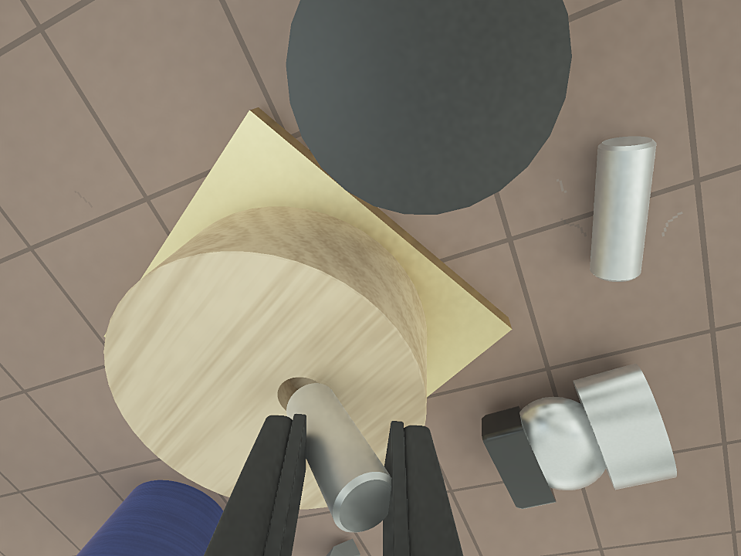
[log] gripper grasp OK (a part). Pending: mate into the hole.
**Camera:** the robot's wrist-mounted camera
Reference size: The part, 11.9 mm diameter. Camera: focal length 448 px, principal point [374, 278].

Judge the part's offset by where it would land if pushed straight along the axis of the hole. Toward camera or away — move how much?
1.6 mm away from the camera.
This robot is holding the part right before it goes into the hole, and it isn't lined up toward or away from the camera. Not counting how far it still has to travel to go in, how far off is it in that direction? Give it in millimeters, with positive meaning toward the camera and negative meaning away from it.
+1.6 mm
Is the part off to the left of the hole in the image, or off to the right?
It's off to the right.
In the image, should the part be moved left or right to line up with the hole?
Left
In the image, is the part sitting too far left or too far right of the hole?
Right
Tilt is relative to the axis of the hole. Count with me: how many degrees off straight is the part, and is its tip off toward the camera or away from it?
21 degrees, away from the camera.
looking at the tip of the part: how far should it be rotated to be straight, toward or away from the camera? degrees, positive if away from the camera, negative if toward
-21°
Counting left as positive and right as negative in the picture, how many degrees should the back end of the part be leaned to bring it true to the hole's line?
25°
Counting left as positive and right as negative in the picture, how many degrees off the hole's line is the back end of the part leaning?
-25°
